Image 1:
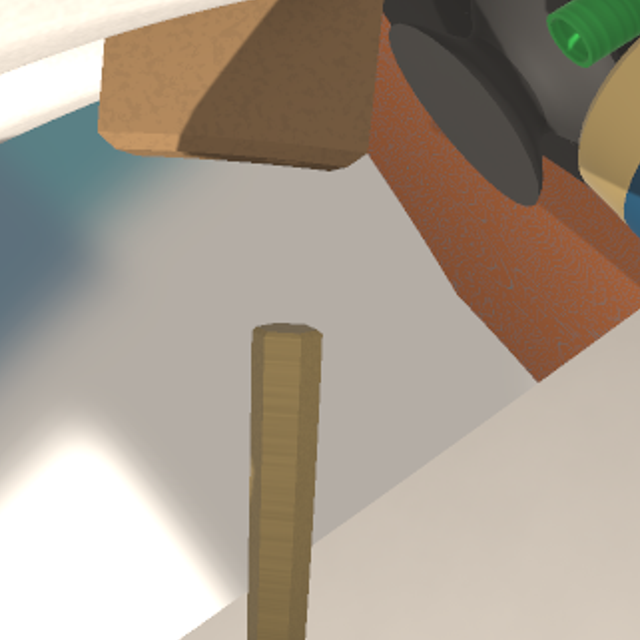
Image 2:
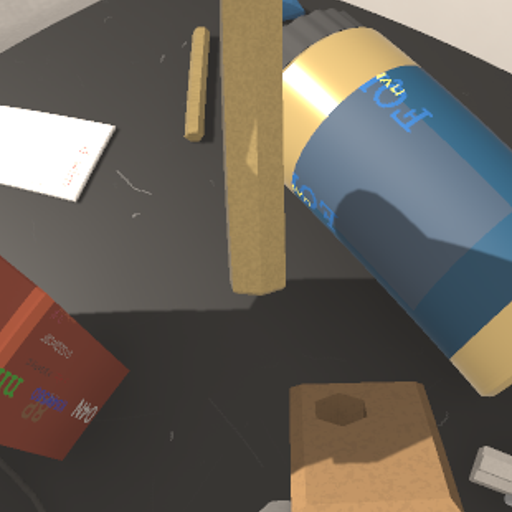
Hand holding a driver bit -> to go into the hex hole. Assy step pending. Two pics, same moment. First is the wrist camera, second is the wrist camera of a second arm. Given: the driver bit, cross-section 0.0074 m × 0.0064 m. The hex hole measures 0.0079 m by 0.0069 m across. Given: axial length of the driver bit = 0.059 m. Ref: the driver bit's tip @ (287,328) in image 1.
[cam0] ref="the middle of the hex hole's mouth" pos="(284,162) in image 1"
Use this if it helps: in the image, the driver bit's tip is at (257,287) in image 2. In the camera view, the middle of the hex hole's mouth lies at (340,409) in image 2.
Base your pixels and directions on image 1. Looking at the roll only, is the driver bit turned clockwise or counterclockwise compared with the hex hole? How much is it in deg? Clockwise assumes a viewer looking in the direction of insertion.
Counterclockwise, 11°
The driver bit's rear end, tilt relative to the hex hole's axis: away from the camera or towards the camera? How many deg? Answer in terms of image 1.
0°
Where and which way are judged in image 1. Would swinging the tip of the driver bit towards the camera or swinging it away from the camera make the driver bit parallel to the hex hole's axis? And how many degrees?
0°
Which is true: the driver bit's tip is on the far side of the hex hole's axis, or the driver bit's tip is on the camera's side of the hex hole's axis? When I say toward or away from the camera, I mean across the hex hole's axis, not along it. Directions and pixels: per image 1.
Camera's side
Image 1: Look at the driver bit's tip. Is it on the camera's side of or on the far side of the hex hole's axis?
Camera's side
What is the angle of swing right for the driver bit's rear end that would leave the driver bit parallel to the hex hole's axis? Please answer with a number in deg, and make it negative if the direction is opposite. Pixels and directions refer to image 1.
-5
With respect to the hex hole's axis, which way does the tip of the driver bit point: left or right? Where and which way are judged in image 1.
Left
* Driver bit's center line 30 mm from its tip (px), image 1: (278,579)
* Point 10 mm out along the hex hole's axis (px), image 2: (341,345)
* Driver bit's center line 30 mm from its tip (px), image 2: (250,38)
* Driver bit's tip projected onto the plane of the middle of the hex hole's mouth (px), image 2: (264,405)
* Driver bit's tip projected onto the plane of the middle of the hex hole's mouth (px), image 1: (305,159)
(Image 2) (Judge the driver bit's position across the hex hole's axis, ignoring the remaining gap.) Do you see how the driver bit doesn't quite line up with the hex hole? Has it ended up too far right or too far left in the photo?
It's ended up too far left.
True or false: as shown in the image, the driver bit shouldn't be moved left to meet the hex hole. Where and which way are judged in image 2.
True
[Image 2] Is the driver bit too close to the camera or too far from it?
Too far
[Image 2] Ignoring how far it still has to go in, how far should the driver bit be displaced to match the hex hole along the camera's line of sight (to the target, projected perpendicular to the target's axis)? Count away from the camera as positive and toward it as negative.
-1 mm
